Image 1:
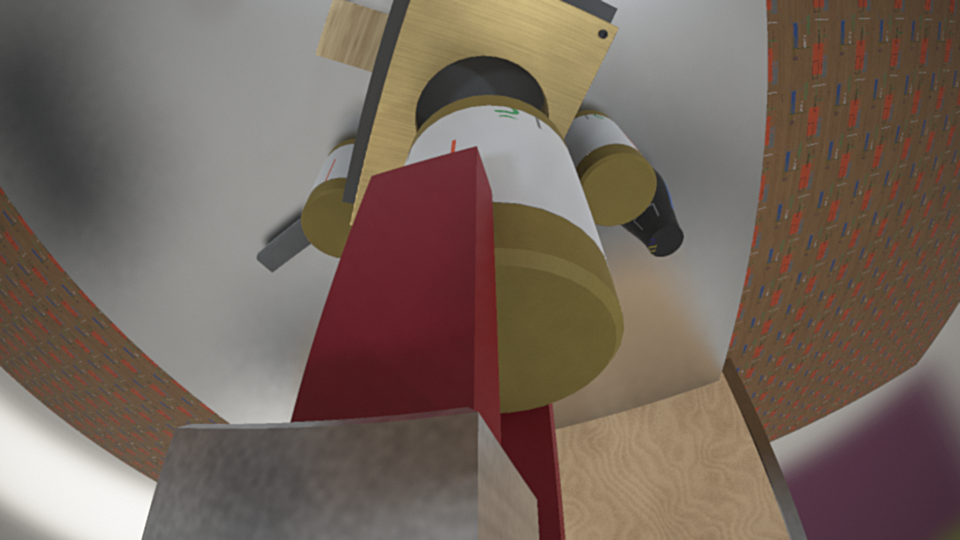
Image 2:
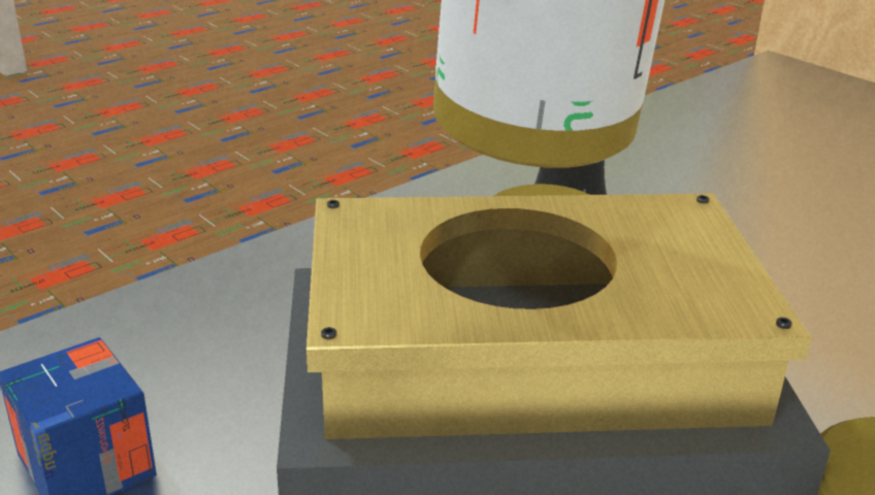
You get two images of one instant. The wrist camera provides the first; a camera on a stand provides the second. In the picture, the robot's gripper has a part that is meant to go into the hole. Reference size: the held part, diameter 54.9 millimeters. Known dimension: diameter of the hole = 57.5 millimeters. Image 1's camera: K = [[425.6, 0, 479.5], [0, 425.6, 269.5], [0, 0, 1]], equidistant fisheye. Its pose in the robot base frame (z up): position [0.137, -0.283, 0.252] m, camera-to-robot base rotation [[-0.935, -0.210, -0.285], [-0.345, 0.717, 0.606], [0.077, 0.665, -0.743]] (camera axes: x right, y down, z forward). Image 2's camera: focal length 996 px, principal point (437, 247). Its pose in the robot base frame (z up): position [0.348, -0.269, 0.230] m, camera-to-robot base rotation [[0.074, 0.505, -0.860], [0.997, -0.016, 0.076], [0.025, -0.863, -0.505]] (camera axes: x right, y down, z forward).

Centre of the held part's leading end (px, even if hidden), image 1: (488, 168)
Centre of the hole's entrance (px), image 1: (482, 120)
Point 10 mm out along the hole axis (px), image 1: (484, 129)
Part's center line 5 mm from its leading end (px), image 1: (488, 175)
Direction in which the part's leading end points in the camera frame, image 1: [0.00, -0.68, 0.73]
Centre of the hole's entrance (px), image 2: (518, 254)
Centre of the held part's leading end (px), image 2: (533, 121)
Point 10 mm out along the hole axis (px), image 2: (520, 224)
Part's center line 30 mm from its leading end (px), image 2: (549, 15)
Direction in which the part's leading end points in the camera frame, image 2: [-0.08, 0.83, 0.55]
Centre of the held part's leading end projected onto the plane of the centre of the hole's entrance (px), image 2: (522, 256)
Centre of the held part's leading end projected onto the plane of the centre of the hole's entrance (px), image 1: (479, 122)
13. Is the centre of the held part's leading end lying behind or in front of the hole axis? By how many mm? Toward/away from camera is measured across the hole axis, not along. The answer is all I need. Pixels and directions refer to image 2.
In front, 0.9 mm
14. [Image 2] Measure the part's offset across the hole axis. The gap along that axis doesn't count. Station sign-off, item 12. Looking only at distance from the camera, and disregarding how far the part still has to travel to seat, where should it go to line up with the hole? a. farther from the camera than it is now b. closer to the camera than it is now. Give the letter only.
a
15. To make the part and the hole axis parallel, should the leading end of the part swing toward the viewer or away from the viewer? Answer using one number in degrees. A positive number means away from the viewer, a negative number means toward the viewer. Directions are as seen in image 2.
-3
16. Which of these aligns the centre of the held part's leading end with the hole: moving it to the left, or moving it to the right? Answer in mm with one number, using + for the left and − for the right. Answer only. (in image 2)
1.4
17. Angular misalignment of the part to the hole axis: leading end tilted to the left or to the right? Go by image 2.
Left
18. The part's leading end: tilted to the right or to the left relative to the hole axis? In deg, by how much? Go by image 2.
Left, 3 degrees
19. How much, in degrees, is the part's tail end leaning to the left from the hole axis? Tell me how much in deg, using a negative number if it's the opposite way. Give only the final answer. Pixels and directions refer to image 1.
5
